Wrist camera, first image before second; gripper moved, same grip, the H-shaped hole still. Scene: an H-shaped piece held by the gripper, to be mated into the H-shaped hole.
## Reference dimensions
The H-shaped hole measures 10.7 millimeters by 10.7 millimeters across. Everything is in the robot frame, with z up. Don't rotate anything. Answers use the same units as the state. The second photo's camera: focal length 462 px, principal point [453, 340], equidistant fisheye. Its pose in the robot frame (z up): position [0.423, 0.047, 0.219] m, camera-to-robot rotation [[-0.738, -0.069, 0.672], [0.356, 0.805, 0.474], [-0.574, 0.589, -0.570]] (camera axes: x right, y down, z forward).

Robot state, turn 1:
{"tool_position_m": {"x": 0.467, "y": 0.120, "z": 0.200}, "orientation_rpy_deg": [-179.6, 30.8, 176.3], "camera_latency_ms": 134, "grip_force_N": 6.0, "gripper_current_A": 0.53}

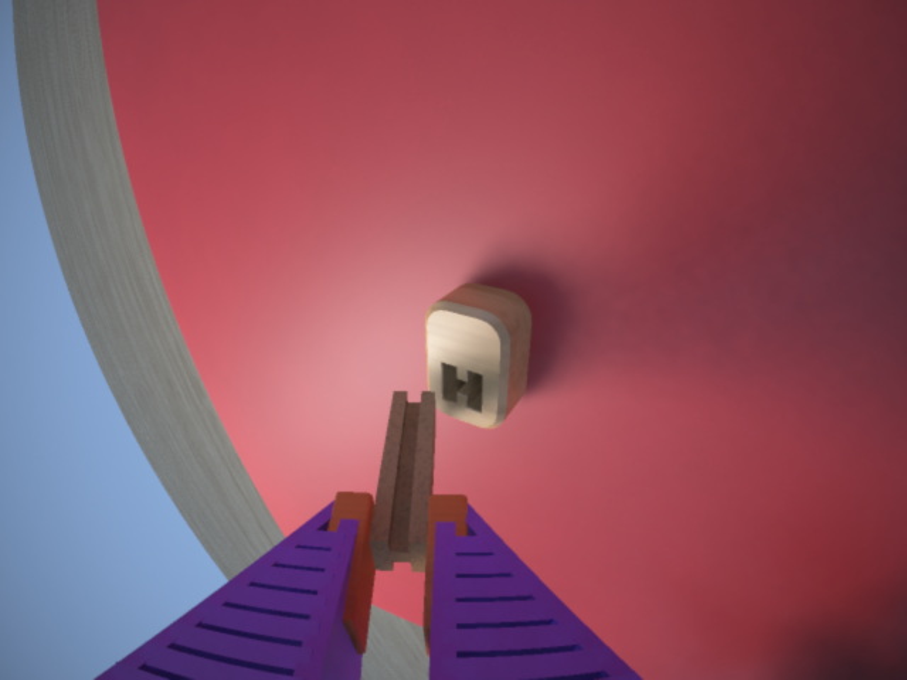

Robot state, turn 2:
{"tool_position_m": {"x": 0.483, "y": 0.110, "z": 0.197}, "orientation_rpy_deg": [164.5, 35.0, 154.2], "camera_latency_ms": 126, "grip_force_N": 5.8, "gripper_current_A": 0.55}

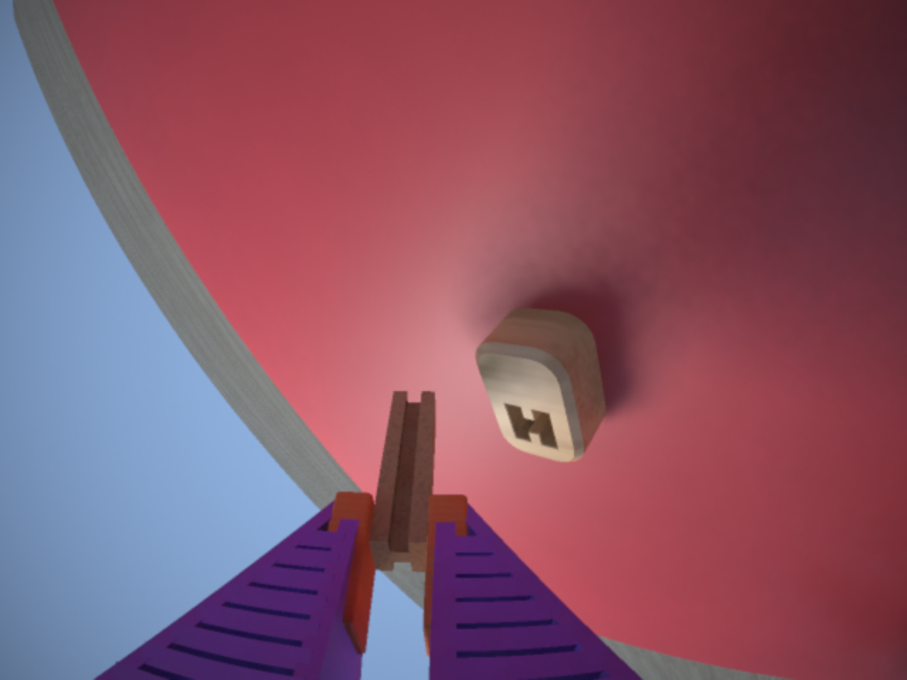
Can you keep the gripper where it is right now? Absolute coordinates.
{"x": 0.483, "y": 0.110, "z": 0.197}

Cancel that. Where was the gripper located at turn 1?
{"x": 0.467, "y": 0.120, "z": 0.200}
